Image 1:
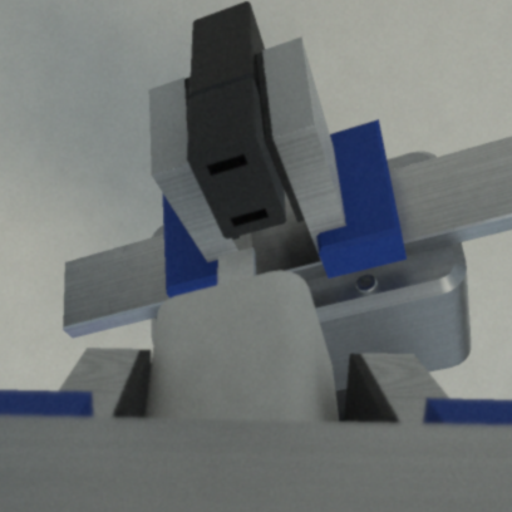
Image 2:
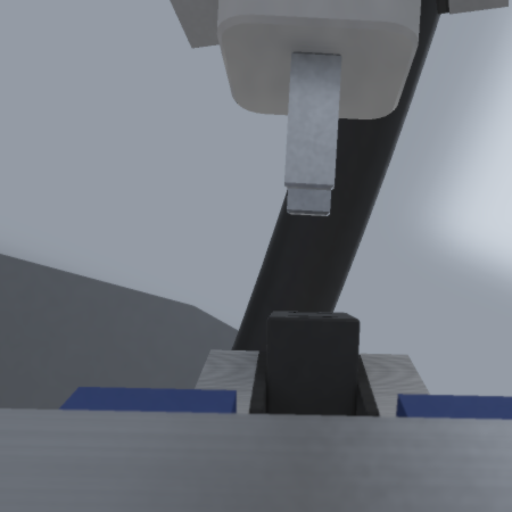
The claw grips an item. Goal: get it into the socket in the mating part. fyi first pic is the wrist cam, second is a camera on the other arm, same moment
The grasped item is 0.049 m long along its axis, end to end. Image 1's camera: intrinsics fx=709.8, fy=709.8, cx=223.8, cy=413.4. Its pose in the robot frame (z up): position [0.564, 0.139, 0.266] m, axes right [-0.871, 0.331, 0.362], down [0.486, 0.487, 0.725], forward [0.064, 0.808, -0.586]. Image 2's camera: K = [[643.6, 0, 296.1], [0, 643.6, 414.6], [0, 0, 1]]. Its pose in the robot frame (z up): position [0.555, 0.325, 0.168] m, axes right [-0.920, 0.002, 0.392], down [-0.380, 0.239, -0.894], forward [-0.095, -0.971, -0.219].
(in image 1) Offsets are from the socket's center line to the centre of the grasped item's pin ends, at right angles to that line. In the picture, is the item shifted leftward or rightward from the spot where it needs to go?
It's shifted rightward.

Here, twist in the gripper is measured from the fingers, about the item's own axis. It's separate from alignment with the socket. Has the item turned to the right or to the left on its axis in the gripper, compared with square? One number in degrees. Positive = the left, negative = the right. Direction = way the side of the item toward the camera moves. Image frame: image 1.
+18.9

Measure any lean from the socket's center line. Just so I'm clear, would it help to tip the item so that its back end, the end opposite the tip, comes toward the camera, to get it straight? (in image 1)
No

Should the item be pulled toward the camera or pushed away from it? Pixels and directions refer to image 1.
pulled

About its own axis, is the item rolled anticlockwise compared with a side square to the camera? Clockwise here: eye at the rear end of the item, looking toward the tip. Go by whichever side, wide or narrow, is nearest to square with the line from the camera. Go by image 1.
yes

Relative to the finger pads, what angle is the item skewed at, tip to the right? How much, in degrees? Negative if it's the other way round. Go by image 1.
0.0

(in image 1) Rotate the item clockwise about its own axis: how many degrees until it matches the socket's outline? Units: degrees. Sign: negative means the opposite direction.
-1.4
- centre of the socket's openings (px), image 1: (238, 192)
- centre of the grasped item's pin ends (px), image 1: (247, 281)
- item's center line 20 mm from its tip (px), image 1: (248, 357)
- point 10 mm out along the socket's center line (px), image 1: (239, 229)
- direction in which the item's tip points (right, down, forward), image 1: [0.02, -0.74, 0.67]
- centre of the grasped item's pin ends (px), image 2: (308, 202)
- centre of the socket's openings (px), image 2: (311, 314)
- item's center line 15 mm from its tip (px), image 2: (315, 90)
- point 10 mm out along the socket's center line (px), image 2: (313, 247)
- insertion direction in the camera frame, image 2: [-0.02, 0.98, 0.20]
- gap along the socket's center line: 15 mm
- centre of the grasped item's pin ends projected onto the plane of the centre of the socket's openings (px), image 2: (305, 316)
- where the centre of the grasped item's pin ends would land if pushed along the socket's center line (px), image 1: (245, 223)

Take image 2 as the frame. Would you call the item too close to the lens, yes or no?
Yes
